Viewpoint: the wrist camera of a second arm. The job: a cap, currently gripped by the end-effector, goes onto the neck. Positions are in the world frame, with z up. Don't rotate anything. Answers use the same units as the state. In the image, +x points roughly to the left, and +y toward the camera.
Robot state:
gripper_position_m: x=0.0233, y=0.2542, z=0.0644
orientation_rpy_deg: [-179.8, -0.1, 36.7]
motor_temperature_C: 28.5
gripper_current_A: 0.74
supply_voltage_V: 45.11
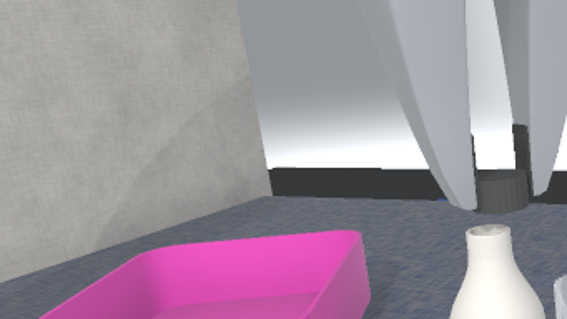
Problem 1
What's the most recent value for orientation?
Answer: [-179.8, -0.1, 36.7]
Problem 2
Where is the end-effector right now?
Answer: x=0.0233, y=0.2542, z=0.0644
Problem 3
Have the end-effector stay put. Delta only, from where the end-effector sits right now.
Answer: x=0.0000, y=0.0000, z=0.0000
